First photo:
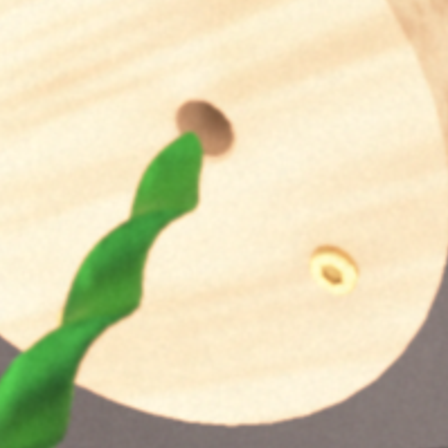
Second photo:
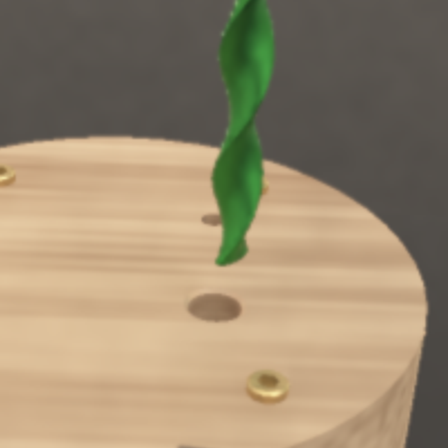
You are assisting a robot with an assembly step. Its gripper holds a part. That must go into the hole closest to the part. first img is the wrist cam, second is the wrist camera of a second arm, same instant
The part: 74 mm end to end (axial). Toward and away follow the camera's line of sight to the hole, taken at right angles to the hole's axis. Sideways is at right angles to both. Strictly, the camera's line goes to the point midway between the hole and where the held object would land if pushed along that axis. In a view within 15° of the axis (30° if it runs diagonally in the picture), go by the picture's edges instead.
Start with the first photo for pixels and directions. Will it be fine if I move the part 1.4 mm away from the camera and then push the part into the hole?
Yes. It's already straight, so go ahead.
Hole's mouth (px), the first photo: (202, 130)
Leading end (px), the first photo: (191, 156)
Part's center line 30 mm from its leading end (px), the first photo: (38, 397)
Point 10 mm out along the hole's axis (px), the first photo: (164, 189)
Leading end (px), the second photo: (231, 255)
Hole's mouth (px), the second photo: (215, 304)
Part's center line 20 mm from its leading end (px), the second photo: (244, 74)
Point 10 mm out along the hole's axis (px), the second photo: (220, 221)
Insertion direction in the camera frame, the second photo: [-0.02, 0.84, 0.54]
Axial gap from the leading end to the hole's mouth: 5.9 mm
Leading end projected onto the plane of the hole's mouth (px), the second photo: (228, 303)
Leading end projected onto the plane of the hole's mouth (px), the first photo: (212, 123)
